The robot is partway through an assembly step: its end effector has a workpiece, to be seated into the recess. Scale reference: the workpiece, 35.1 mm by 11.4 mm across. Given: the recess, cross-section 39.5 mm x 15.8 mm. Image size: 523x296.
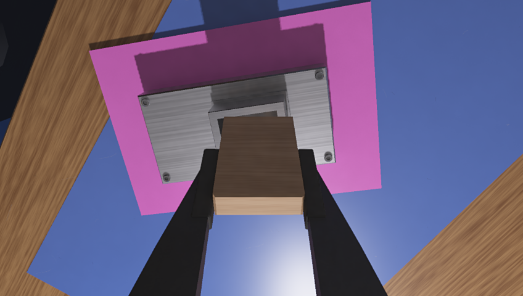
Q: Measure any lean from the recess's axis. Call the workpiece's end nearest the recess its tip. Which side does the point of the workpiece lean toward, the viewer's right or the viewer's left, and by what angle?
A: The viewer's left, 8°
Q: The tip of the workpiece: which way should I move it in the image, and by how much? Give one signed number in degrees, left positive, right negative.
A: -8°
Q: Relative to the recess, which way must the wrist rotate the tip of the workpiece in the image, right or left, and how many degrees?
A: Right, 8 degrees
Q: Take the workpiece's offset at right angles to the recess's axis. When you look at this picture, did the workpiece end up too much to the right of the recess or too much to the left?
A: right
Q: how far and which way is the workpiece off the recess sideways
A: 5.2 mm right
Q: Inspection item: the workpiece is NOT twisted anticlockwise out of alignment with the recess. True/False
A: True
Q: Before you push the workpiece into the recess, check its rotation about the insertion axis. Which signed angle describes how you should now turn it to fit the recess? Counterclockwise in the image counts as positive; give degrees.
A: +10°
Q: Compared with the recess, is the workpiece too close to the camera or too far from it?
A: Too close
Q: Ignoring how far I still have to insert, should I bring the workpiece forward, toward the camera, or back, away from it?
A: I should bring it back.
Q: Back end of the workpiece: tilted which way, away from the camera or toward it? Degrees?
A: Away from the camera, 13°
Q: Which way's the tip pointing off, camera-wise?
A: Toward the camera.
